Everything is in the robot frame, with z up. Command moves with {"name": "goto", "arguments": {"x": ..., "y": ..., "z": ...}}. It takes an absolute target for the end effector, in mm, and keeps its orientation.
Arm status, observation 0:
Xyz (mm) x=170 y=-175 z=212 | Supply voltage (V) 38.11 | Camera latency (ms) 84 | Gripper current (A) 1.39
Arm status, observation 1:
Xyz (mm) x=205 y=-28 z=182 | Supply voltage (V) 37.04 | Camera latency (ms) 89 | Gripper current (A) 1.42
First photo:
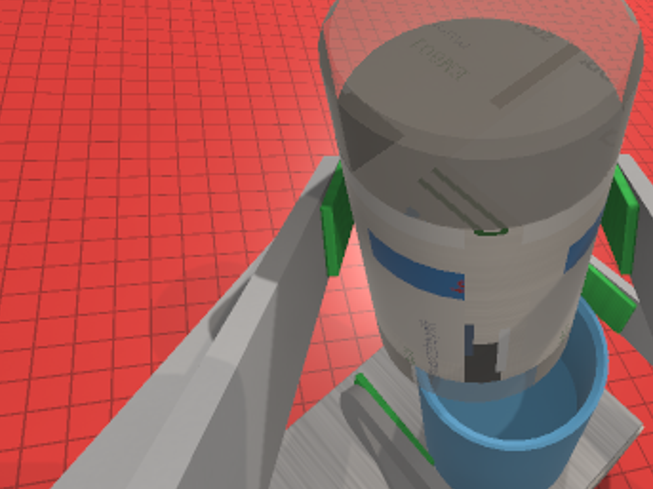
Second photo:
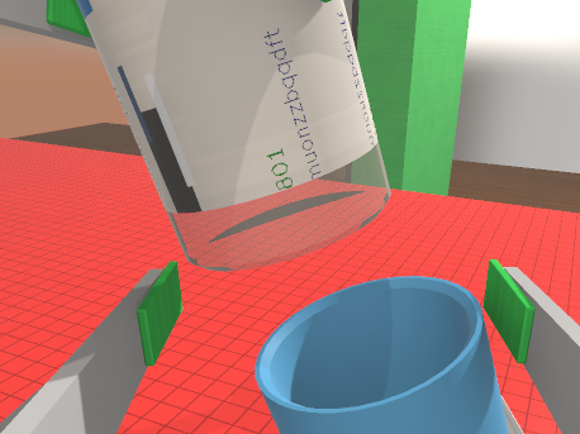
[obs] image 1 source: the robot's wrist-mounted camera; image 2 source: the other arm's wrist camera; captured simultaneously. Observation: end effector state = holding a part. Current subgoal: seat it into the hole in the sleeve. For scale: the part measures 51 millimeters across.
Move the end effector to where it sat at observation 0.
{"name": "goto", "arguments": {"x": 170, "y": -175, "z": 212}}

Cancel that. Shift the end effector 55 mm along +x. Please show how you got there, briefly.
Now at x=205 y=-28 z=182
Move by x=55 y=0 z=0
x: 205 + 55 = 260
y: -28 + 0 = -28
z: 182 + 0 = 182
Answer: {"name": "goto", "arguments": {"x": 260, "y": -28, "z": 182}}

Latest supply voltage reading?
37.04 V
